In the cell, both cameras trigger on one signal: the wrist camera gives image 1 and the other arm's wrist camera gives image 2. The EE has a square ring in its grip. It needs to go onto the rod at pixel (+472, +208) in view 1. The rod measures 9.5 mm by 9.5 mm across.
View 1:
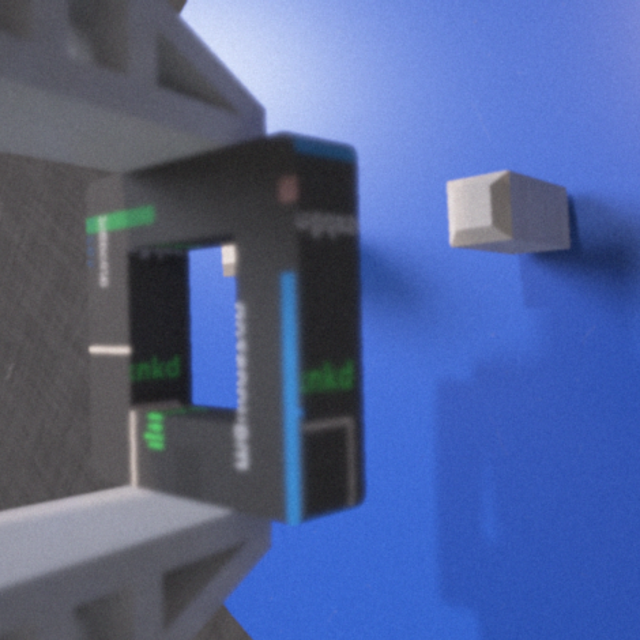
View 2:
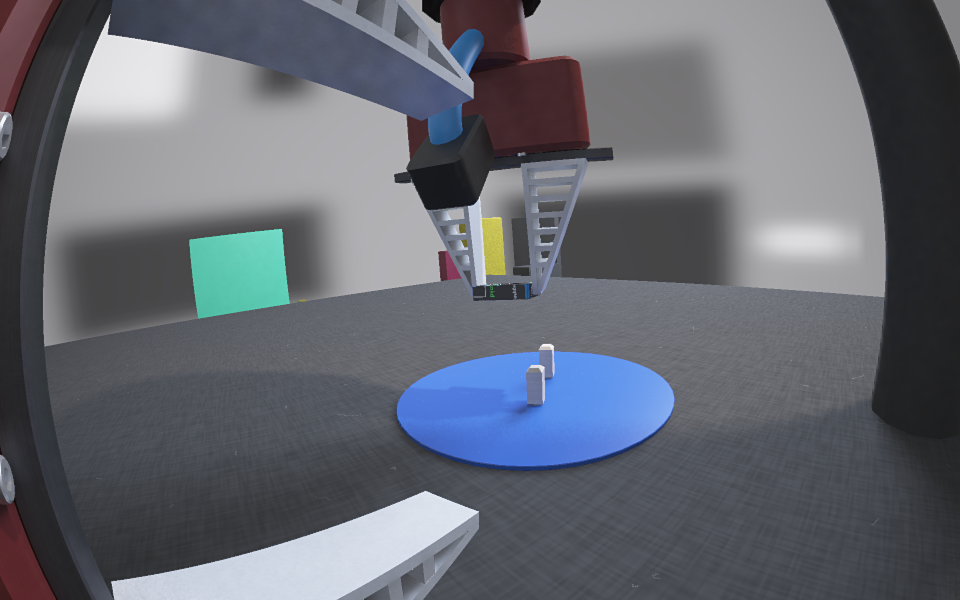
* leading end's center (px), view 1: (242, 326)
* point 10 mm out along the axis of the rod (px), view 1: (435, 200)
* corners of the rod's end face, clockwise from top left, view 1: (453, 191), (489, 185), (491, 225), (455, 230)
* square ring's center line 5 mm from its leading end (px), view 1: (204, 328)
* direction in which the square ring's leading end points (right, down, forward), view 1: [0.72, -0.02, 0.70]
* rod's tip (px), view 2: (535, 366)
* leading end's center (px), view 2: (508, 297)
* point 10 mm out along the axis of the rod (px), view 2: (534, 350)
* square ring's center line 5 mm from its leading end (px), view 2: (507, 289)
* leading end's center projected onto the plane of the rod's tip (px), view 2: (511, 363)
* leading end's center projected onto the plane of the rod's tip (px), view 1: (439, 322)

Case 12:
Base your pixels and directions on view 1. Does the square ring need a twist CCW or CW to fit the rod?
It needs a 2° twist CCW.

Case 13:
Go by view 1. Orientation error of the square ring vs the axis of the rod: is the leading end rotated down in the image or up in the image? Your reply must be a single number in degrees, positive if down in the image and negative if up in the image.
-1

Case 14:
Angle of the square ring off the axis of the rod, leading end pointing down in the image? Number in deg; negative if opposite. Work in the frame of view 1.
-1

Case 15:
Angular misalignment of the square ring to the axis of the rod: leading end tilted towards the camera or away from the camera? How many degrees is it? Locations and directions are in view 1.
towards, 4°

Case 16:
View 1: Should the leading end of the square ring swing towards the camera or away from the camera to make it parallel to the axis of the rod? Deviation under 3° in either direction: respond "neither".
away

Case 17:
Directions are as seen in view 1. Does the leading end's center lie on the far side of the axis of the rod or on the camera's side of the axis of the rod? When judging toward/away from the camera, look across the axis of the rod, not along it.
far side

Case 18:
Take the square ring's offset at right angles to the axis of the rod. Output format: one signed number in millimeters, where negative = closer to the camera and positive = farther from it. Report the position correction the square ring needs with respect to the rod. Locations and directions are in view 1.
-3.2

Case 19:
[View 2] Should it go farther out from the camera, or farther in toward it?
Farther in toward the camera, 9.2 mm.
